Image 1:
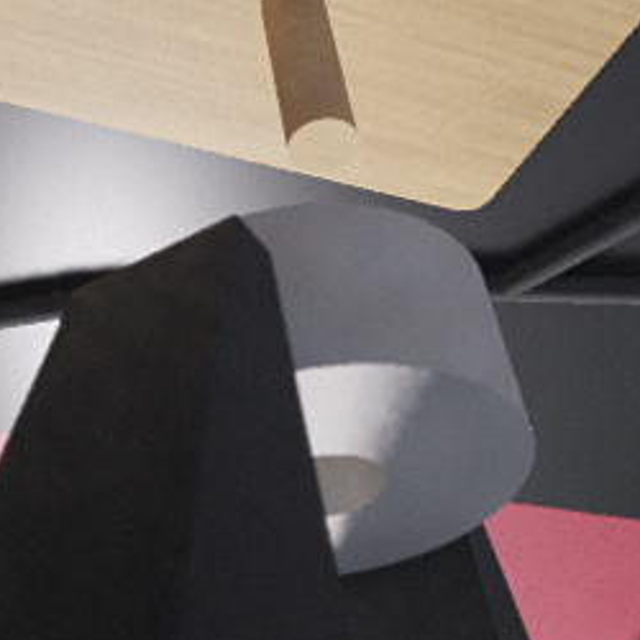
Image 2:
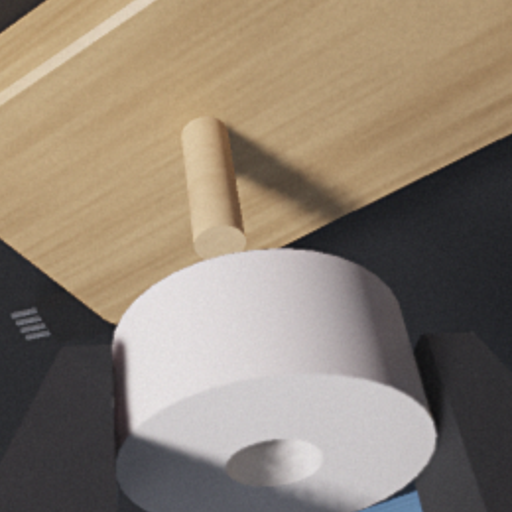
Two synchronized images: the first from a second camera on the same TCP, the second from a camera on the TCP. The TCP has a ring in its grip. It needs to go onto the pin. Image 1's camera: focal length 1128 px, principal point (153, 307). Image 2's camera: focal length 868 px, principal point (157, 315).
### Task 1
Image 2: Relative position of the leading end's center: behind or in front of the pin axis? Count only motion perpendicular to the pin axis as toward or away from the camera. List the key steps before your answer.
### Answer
Image 2: leading end at (255, 344), pin at (219, 243)
Image 1: leading end at (294, 332), pin at (323, 146)
Let g be the gap along the axis, d the offset away from image 2's camera, and s the offset to the right in image 2
s ≈ 2.4 mm
In image 2 it looks 11.1 mm out along the axis: 0.73 g + 0.68 d - 0.01 s = 11.1
In image 1 it looks 14.0 mm out along the axis: 0.7 g - 0.33 d - 0.63 s = 14.0
Solving: g = 19.8 mm, d = -4.9 mm
=> in front
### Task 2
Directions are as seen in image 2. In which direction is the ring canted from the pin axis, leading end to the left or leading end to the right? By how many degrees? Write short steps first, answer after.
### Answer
Leading end at (255, 344)
10 mm back along its center line: (268, 425)
If it were straight, that would be at (268, 425)
The difference has a component of 0.7 px to the left
At about 10.11 px/mm, that's 0.7 / 10.11 = 0.1 mm
Its tail end leans asin(0.1 / 10) = 1° that way, so its leading end points to the right
=> 1° right
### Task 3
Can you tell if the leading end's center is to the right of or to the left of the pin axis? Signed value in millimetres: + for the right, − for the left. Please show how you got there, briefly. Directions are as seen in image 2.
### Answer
Leading end at (255, 344), pin at (219, 243)
Gap along the axis ≈ 19.7 mm
Pushed straight on, it lands at (235, 213)
Its miss has a component of 19.5 px to the right
Scale that way ≈ 8.16 px/mm
Offset = 19.5 / 8.16 = 2.4 mm
=> 2.4
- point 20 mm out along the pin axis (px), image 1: (361, 319)
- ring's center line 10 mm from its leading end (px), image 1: (313, 437)
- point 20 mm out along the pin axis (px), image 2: (238, 375)
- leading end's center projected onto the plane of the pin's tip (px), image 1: (265, 161)
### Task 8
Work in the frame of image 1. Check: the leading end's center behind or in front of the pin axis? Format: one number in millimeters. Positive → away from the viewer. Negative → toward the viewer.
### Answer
0.4
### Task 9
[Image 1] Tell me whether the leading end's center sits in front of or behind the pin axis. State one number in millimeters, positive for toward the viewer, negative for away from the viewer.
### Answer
-0.4
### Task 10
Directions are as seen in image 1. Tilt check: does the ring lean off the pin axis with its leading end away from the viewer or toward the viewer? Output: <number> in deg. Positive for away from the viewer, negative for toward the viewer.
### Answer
0
